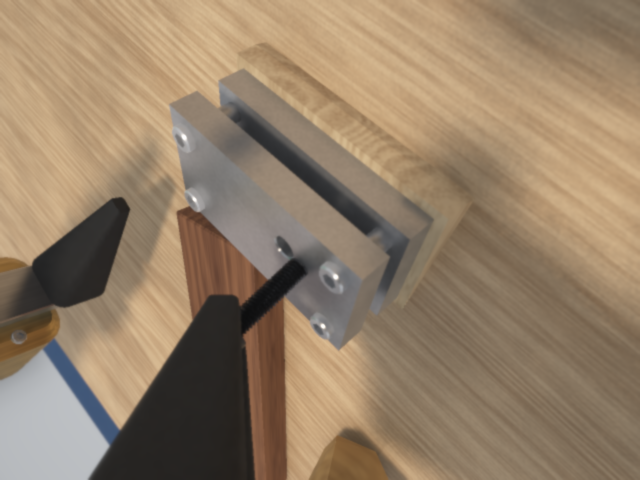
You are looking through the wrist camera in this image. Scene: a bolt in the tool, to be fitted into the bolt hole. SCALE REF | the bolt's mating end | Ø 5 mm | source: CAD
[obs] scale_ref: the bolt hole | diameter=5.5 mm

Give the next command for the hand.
Tilt the bolt's back end 6 degrees up in the image and 3 degrees closer to the camera, pivoting on its leading end. Move the bolt 5.1 mm up in the image and 1.8 mm farther from the camera. Then guide it straight in.
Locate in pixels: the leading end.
[299, 266]
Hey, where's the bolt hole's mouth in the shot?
[283, 247]
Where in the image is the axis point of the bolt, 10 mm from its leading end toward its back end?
[265, 298]
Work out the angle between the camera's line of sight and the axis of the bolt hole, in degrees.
67
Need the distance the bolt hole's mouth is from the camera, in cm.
10.5 cm
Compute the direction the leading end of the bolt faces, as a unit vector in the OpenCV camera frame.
[0.67, -0.62, 0.41]
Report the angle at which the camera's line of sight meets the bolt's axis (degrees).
70
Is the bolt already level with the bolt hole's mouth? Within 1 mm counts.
yes
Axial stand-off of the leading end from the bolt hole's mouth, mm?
0.4 mm
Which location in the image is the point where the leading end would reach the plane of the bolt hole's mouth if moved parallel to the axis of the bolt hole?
[301, 265]
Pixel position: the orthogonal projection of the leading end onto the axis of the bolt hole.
[282, 248]
